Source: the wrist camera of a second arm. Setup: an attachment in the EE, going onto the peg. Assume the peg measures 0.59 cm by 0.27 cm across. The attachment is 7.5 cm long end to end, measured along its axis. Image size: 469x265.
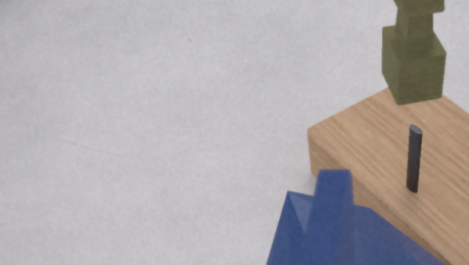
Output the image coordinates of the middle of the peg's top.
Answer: (416, 129)
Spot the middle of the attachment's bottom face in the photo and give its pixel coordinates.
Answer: (411, 84)
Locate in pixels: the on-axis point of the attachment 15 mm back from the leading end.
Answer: (413, 43)
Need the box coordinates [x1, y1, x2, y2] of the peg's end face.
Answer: [409, 124, 422, 134]
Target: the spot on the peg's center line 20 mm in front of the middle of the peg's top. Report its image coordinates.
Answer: (419, 81)
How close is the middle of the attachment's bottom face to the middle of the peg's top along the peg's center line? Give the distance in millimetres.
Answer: 20.3 mm
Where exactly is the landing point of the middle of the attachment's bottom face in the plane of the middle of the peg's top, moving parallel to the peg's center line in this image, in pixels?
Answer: (408, 133)
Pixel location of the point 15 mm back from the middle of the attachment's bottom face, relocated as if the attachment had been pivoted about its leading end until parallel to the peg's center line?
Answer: (413, 43)
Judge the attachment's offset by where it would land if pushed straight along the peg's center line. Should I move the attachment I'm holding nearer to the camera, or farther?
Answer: I should move it farther.
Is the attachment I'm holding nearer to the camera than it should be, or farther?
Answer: It's nearer than it should be.
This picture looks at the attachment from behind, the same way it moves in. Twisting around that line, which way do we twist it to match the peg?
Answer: Counterclockwise.
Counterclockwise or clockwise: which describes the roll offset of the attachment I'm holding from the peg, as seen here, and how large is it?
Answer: Clockwise, 24°.
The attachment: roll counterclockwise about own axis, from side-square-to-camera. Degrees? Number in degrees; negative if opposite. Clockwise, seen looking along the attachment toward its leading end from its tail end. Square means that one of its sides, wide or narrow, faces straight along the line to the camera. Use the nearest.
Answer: +20
